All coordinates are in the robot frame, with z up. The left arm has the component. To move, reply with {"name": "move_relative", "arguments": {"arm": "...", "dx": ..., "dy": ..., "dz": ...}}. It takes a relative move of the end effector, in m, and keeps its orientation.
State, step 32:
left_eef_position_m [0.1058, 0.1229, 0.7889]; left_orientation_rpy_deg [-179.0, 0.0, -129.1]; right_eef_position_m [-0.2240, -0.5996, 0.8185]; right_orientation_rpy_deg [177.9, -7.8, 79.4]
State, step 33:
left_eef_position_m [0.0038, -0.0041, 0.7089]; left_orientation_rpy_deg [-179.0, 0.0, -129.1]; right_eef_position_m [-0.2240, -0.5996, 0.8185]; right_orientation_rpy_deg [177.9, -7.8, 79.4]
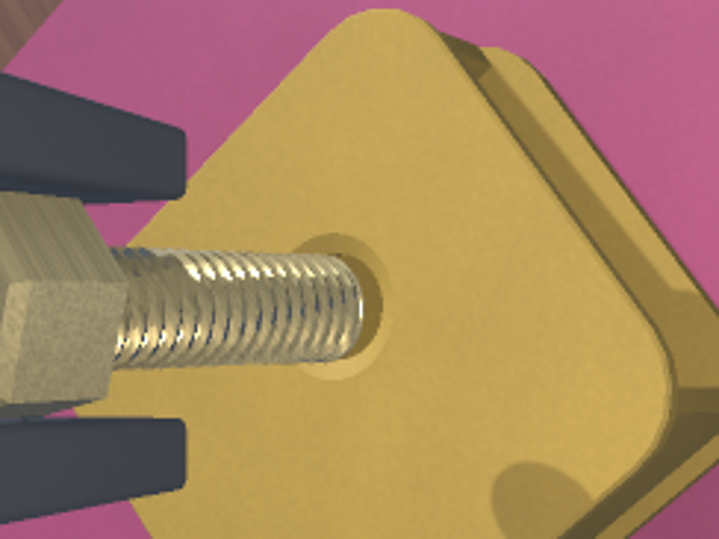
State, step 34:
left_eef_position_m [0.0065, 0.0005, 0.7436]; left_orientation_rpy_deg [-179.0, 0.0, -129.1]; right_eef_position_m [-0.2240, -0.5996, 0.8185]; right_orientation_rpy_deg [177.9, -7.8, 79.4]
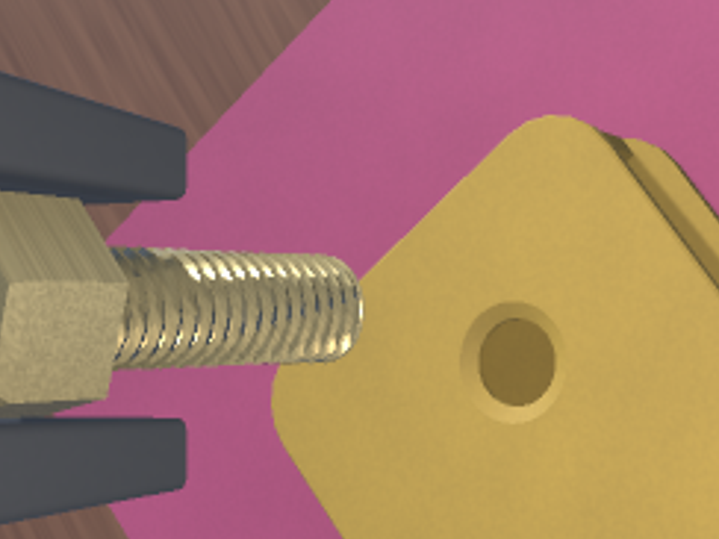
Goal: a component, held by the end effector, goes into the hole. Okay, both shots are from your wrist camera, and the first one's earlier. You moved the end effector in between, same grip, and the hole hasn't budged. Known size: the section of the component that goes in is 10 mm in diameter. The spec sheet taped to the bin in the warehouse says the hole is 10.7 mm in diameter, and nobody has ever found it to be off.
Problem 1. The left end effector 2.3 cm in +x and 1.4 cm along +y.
{"name": "move_relative", "arguments": {"arm": "left", "dx": 0.0230, "dy": 0.0140, "dz": 0.0000}}

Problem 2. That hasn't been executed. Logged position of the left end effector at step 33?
[0.0038, -0.0041, 0.7089]

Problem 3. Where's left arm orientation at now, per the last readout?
[-179.0, 0.0, -129.1]
